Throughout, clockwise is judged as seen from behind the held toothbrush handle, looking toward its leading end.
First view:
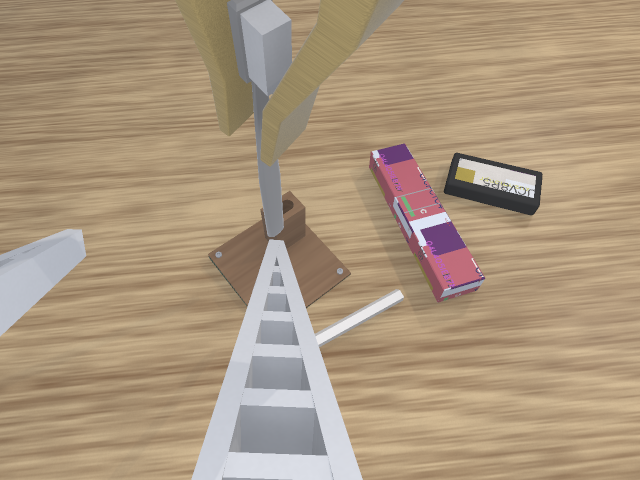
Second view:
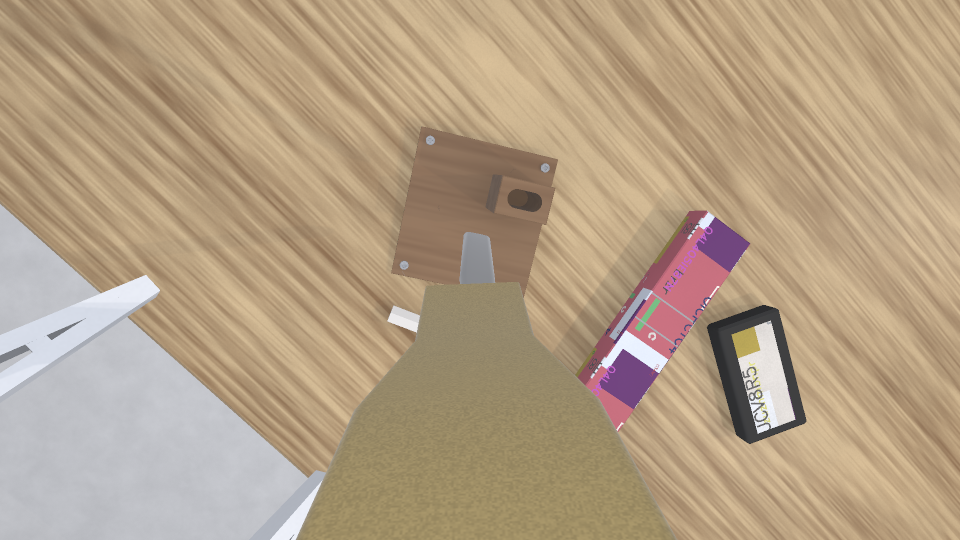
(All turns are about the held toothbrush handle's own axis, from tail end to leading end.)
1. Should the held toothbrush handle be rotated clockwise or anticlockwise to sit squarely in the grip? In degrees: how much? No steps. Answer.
14° anticlockwise
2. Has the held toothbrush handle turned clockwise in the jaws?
yes
